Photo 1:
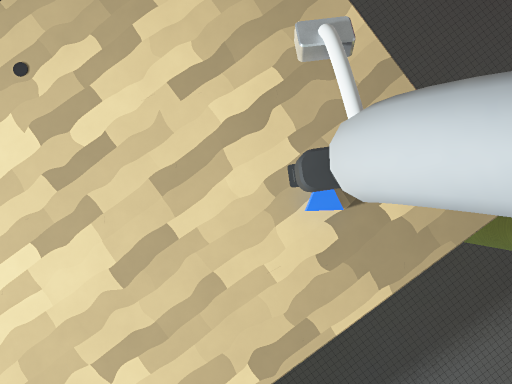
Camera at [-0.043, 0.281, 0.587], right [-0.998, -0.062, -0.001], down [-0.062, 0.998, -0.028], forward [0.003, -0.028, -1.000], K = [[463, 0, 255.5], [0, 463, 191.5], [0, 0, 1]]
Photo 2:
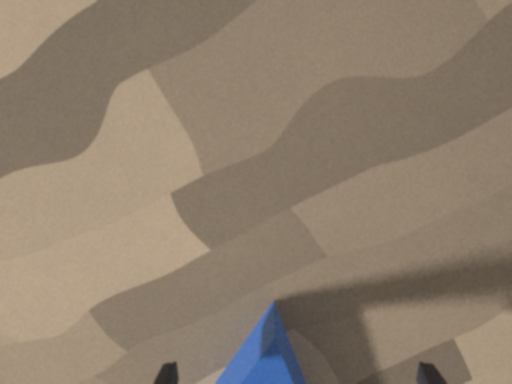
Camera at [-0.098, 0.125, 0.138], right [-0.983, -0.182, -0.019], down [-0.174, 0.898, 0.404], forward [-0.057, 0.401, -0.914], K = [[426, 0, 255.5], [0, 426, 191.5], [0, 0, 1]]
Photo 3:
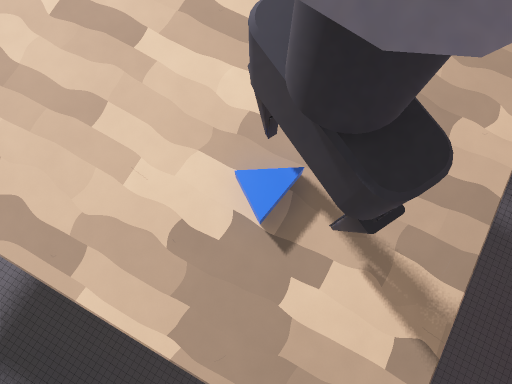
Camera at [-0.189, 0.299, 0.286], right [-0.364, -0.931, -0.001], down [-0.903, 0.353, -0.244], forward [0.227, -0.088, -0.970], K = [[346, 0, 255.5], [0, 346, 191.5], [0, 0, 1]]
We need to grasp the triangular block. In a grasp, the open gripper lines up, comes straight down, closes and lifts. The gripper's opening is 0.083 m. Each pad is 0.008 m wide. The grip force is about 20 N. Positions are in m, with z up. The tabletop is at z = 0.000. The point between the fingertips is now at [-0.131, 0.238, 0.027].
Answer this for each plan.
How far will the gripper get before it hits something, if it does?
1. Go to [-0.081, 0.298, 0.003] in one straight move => About 0.049 m
